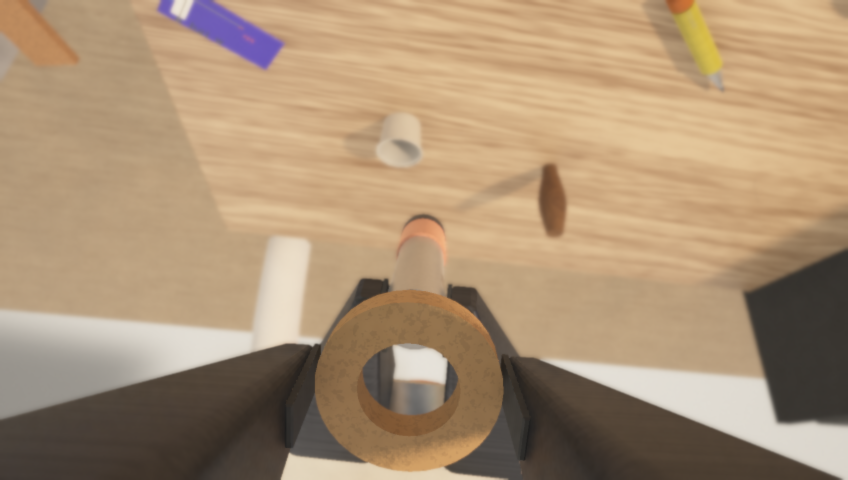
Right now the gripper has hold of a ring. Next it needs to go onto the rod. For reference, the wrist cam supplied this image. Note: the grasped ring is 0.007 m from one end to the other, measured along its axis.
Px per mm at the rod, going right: 4.6
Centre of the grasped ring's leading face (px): (410, 372)
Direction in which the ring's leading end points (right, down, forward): [0.02, -0.25, 0.97]
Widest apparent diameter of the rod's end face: 66 px
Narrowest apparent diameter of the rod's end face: 61 px
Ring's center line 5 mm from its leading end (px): (409, 385)
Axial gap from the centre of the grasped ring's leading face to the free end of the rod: 10.6 mm
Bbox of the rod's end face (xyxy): [381, 289, 447, 350]
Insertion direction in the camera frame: [0.02, -0.25, 0.97]
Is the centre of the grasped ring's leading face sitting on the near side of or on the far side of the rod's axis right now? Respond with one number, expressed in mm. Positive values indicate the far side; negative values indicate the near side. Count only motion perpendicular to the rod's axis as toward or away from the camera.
6.7
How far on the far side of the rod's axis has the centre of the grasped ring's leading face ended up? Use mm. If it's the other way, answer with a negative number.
6.7
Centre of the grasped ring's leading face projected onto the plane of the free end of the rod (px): (413, 348)
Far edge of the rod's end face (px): (411, 349)
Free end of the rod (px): (414, 320)
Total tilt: 0 deg
